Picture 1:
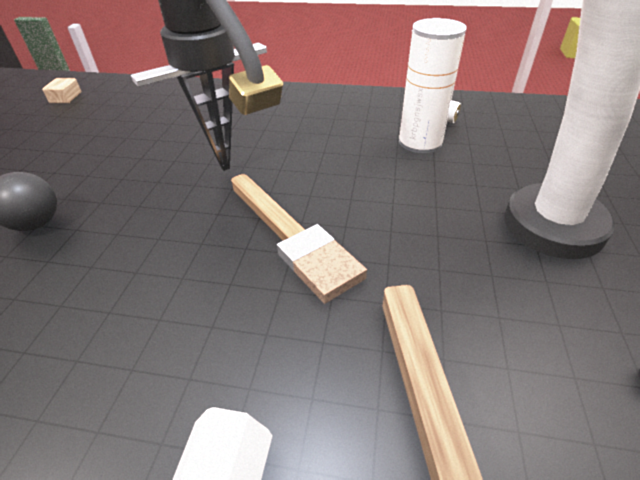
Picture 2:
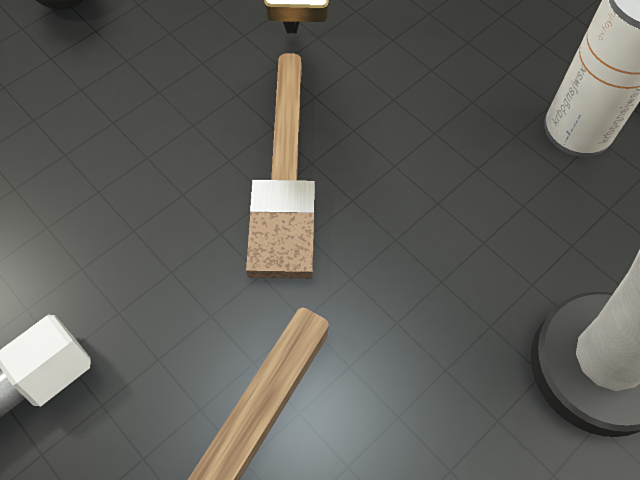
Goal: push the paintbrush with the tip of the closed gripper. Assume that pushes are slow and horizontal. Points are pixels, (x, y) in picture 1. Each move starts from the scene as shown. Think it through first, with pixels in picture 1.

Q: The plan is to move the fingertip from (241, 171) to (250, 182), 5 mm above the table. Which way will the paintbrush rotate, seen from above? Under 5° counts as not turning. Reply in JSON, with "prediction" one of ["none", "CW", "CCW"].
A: Center of mass: (295, 236)
The line of the push goes through the center of mass.
That leaves almost no lever to turn it.
Answer: {"prediction": "none"}

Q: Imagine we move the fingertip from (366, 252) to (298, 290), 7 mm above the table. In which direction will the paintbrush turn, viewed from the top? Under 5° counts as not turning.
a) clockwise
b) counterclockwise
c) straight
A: Center of mass: (295, 236)
Looking along the push, its line passes 56 mm left of the center of mass.
Pushing on the left turns it clockwise.
Answer: a

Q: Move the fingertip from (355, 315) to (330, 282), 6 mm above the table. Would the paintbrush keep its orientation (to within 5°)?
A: Center of mass: (295, 236)
The line of the push goes through the center of mass.
That leaves almost no lever to turn it.
Answer: Yes
